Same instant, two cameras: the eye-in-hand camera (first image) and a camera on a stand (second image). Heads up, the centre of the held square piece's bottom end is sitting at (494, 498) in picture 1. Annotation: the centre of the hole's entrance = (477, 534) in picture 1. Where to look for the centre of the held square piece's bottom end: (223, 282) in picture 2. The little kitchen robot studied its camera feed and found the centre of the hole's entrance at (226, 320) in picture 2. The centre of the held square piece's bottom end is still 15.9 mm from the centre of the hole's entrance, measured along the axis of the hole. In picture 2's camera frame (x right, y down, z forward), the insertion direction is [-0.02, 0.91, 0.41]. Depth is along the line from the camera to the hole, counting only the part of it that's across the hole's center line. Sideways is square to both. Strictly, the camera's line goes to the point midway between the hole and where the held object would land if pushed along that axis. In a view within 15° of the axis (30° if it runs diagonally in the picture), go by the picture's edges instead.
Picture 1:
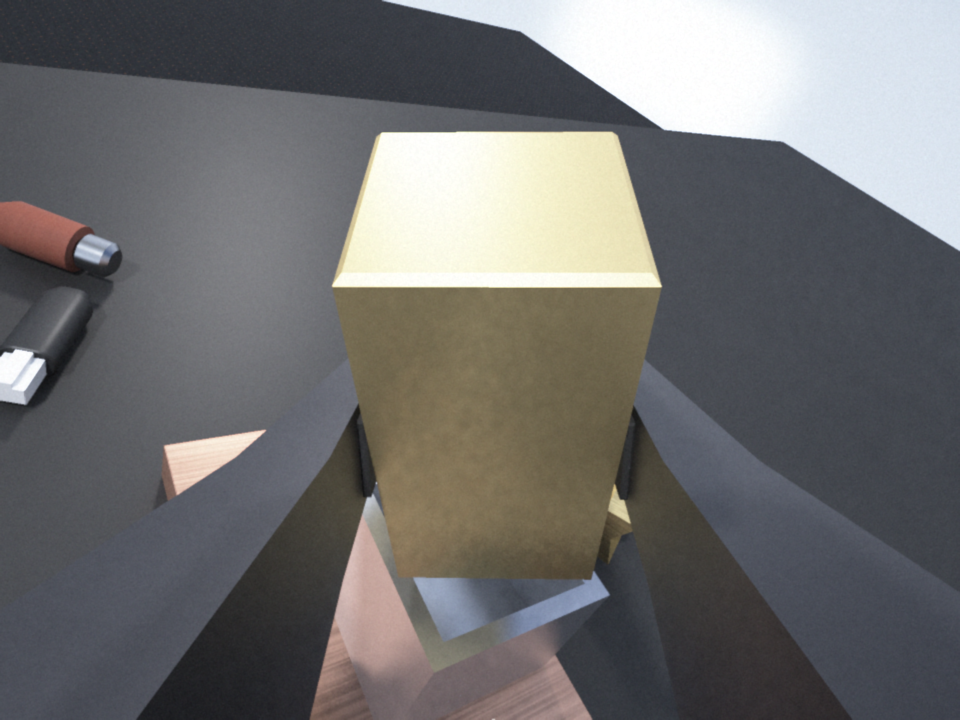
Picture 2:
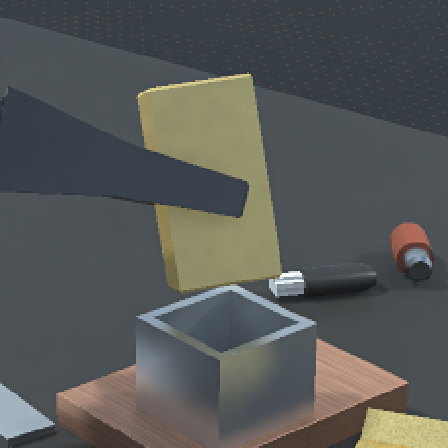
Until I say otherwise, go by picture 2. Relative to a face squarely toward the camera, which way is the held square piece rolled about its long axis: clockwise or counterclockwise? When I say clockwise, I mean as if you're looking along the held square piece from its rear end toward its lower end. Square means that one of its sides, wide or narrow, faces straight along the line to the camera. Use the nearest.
Counterclockwise

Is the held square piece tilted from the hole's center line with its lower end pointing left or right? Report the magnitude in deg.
Right, 9.6°

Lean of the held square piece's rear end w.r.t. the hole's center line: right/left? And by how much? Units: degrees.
Left, 9.6°

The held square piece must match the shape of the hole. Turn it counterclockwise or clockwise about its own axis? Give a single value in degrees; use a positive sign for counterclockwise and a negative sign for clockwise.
30.5

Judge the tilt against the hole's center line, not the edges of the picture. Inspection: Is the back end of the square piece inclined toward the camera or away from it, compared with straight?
The back end is inclined 19.5° away from the camera.

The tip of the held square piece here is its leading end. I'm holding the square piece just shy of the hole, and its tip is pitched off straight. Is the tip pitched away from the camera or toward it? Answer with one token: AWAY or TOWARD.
TOWARD

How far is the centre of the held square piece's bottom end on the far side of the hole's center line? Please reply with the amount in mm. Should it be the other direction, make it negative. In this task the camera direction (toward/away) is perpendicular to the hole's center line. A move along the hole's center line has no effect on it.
1.2
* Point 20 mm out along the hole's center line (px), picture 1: (506, 486)
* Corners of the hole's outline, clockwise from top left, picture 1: (369, 485), (502, 455), (584, 583), (443, 642)
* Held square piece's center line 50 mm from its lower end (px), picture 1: (495, 344)
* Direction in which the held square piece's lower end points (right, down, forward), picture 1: [0.01, 0.71, 0.71]
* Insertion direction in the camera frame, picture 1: [-0.34, 0.73, 0.60]
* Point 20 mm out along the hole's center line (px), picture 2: (226, 274)
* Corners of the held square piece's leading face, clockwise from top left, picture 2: (171, 288), (261, 273), (279, 277), (183, 293)
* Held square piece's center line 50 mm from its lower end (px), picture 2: (204, 159)
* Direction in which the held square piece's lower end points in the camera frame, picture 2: [0.15, 0.98, 0.08]
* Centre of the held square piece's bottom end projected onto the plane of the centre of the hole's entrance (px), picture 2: (223, 318)
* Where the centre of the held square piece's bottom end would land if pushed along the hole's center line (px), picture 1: (472, 536)

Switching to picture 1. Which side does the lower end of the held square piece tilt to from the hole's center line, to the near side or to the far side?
Far side

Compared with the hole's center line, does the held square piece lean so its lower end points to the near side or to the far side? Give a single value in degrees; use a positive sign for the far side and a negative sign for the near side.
14.6

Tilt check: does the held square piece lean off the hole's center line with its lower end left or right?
Right

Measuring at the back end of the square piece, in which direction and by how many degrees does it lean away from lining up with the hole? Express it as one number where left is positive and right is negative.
+16.2°
